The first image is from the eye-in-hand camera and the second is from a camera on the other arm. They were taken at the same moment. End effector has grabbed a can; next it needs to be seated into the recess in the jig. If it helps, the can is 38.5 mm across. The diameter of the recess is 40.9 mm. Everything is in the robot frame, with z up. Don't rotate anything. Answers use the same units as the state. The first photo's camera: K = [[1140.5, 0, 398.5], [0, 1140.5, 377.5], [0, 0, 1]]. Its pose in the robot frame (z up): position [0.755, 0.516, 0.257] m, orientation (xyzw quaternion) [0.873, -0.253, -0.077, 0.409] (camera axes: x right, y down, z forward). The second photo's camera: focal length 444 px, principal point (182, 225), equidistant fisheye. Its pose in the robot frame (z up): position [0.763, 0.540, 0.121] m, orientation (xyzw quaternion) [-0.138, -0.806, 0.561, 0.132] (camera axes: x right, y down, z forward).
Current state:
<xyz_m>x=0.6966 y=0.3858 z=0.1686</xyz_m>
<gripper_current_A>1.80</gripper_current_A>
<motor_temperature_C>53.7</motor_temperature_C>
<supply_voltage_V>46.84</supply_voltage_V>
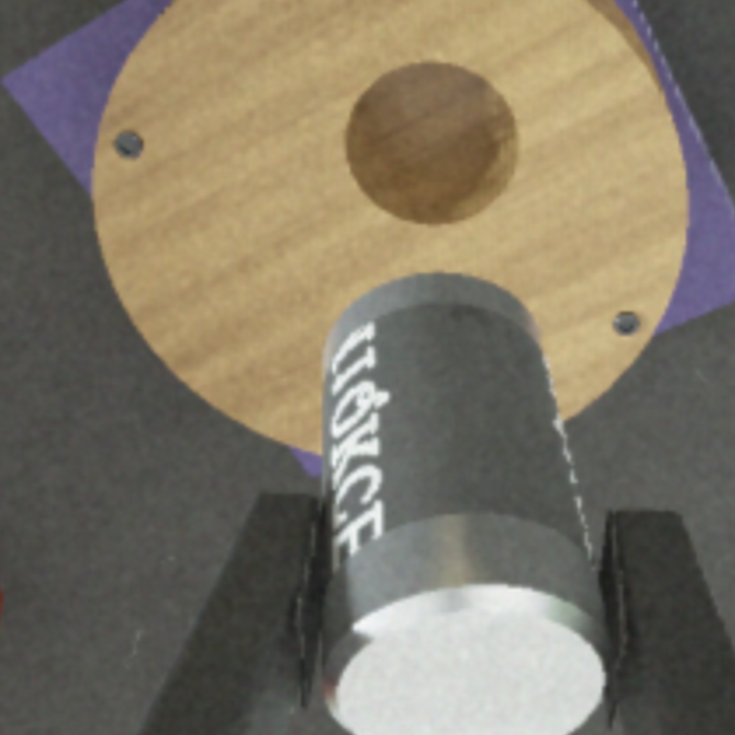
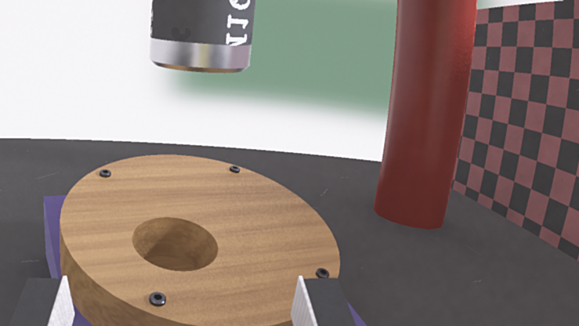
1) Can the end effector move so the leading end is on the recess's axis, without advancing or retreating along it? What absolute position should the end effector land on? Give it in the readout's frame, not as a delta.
x=0.6945 y=0.3905 z=0.1672
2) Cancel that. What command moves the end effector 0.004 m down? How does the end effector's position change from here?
x=0.0000 y=0.0000 z=-0.0040
